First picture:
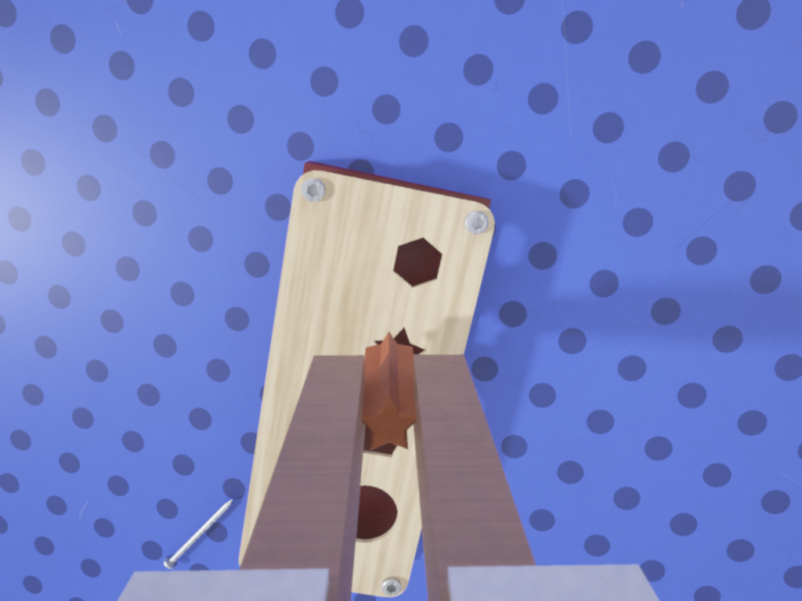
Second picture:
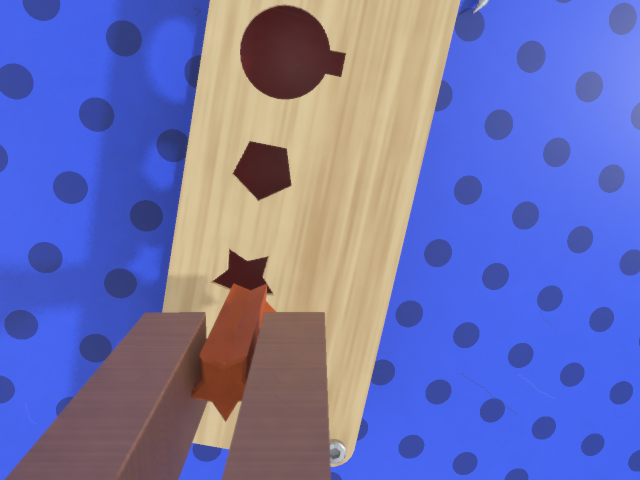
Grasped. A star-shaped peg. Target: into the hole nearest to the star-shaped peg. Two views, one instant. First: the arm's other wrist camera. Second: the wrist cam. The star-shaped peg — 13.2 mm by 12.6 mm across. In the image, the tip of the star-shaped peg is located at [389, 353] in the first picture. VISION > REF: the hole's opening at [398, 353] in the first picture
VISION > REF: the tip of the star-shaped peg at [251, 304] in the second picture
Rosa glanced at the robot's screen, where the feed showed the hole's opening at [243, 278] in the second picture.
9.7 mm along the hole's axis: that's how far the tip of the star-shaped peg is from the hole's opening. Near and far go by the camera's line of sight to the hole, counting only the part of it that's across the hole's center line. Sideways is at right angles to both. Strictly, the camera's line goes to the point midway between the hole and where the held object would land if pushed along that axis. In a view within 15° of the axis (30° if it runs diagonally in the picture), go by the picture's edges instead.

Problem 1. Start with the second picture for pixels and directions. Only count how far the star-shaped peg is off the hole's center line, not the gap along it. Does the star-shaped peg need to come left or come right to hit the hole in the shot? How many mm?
Left, 4.0 mm

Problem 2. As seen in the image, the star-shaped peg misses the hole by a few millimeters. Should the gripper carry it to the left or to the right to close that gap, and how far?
To the left, 4.0 mm

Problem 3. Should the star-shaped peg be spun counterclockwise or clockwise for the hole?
Clockwise

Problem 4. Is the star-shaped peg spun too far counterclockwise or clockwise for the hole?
Counterclockwise

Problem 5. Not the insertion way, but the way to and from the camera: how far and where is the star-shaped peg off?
2.5 mm too far from the camera

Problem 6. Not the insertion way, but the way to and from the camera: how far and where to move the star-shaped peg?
2.5 mm closer to the camera
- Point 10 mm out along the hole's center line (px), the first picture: [399, 366]
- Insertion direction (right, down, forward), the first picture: [-0.02, -0.27, 0.96]
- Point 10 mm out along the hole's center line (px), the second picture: [238, 290]
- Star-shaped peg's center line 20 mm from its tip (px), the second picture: [241, 335]
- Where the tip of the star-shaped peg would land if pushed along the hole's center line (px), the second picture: [255, 292]
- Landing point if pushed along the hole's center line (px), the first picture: [389, 342]

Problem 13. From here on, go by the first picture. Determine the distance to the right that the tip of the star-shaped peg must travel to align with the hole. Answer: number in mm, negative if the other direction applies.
2.8

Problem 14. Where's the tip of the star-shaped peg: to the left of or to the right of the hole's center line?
Left
